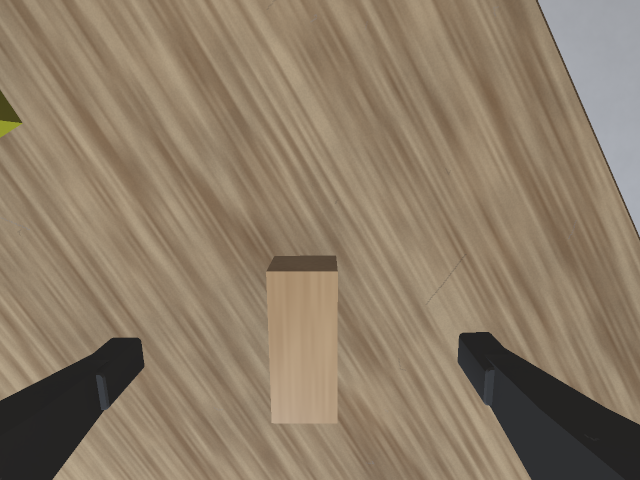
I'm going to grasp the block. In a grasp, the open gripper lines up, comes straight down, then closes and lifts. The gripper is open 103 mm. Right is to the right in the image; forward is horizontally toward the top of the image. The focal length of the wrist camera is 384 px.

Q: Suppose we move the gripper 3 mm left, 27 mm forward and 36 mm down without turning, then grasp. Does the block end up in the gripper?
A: No.

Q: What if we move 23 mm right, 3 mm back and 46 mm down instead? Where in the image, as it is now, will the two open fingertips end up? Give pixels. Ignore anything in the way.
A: (243, 309) and (475, 306)
